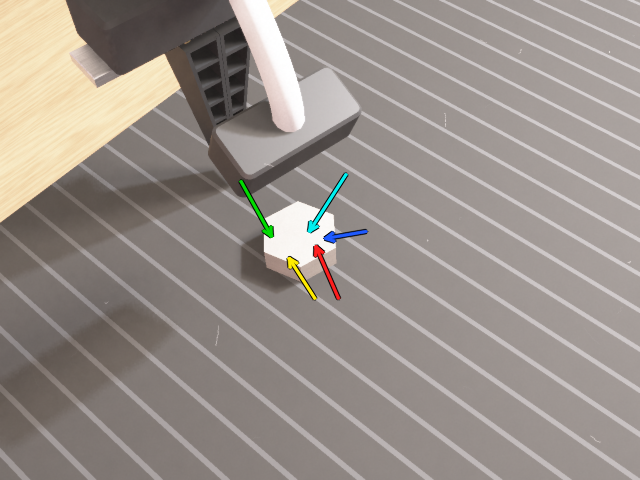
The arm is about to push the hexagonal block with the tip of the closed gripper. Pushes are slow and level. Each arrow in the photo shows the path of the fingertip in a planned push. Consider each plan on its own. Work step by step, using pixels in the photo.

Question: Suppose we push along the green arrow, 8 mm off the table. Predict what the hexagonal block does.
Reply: Center of mass: (300, 241)
Path: (241, 181) to (271, 235)
Looking along the push, its line passes 13 mm right of the center of mass.
Pushing on the right turns it counterclockwise.
Answer: It slides, and turns counterclockwise by about 20° (seen from above).

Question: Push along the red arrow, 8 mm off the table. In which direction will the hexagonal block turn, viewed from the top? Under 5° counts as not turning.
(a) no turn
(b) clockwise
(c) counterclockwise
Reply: Center of mass: (300, 241)
Path: (338, 298) to (316, 246)
Looking along the push, its line passes 7 mm right of the center of mass.
Pushing on the right turns it counterclockwise.
Answer: c
